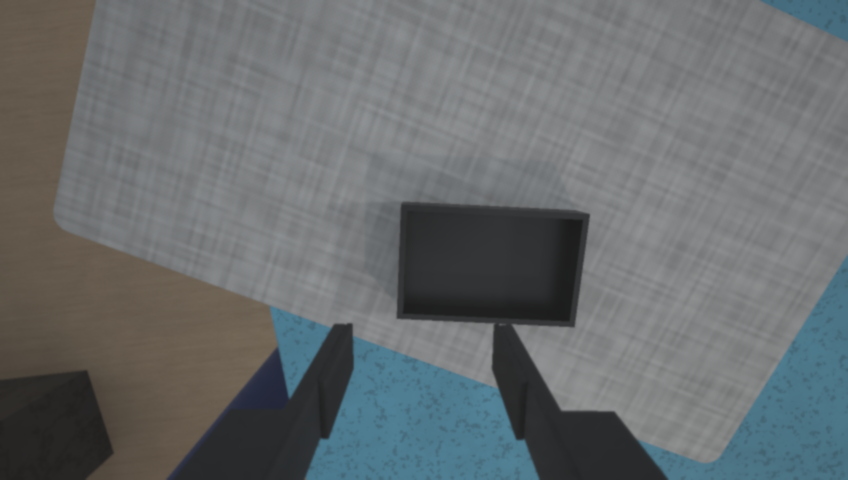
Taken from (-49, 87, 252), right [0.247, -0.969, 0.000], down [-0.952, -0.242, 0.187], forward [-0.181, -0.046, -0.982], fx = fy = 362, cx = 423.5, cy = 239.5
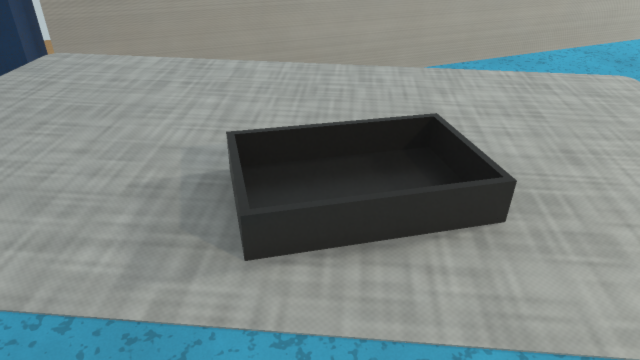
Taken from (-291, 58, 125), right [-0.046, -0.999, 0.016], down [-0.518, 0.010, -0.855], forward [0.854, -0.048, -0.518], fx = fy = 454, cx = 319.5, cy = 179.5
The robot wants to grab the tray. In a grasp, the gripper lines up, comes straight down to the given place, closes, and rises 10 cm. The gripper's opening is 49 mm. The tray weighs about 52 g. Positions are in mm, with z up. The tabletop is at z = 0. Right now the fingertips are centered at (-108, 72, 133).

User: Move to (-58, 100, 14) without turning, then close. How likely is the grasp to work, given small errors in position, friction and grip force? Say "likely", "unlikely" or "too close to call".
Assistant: unlikely

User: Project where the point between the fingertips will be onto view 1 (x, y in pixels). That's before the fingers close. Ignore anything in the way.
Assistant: (400, 180)

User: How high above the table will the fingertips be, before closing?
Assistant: 14 mm
